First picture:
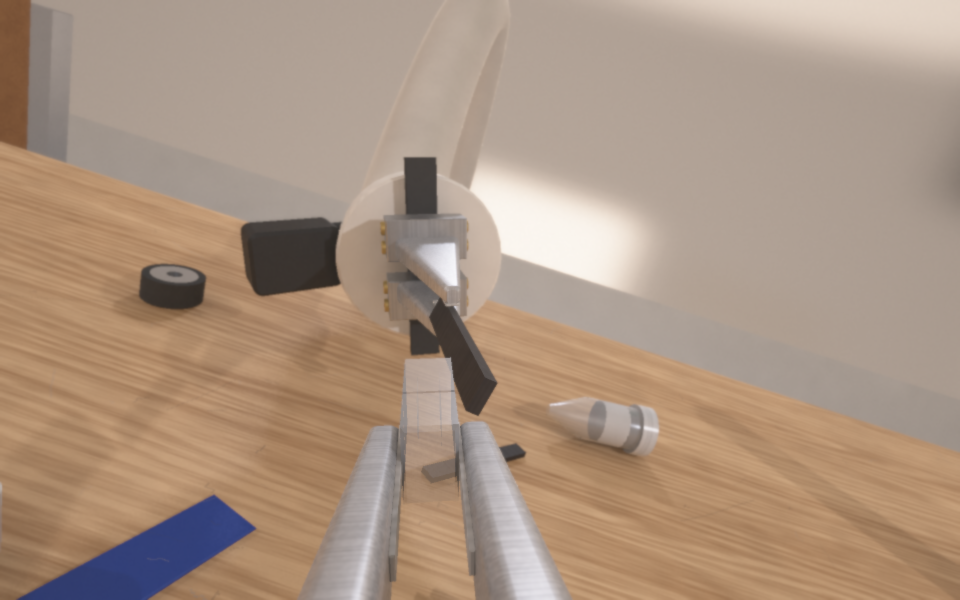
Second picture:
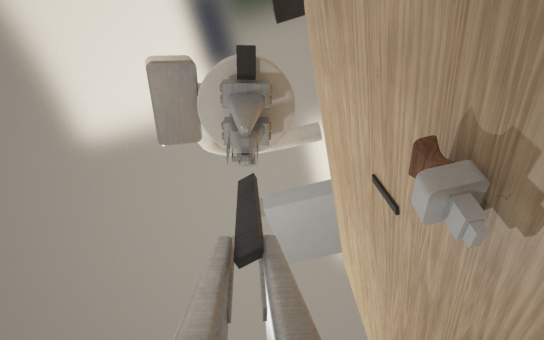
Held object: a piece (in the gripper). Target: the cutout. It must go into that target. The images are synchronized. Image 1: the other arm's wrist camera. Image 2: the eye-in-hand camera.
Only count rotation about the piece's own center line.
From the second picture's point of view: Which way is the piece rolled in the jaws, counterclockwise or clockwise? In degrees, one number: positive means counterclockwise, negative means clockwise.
+29.3
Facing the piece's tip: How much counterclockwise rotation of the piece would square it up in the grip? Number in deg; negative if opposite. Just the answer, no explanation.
+29.3
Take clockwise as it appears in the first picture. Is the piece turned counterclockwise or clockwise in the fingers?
Clockwise
